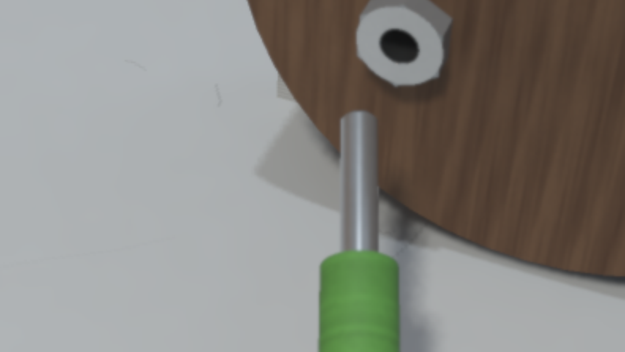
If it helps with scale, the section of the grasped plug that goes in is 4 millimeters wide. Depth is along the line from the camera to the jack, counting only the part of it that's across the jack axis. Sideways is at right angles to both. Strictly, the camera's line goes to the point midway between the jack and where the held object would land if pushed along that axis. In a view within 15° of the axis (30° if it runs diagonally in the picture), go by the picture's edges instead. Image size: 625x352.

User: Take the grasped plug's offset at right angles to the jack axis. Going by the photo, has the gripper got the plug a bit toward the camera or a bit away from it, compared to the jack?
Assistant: A bit away from the camera, 4 mm.

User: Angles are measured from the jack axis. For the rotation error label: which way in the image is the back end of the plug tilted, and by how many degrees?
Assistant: Right, 26°

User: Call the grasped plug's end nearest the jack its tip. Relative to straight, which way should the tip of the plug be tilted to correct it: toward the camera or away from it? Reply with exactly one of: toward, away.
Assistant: away

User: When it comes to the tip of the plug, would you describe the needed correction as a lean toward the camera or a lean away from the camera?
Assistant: Away
